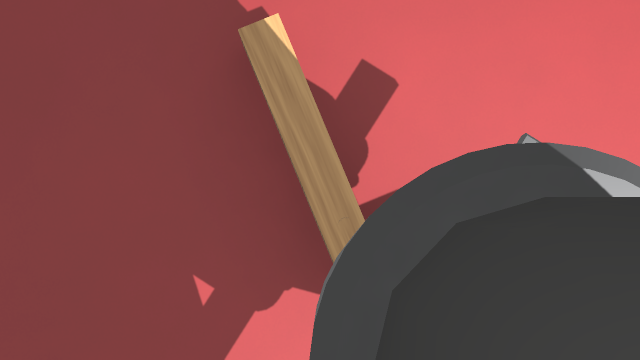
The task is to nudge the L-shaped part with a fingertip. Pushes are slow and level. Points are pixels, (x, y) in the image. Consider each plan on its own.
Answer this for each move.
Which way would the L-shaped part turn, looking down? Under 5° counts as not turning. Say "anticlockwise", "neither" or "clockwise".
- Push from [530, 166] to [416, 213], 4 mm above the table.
clockwise
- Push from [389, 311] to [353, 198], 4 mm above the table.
neither
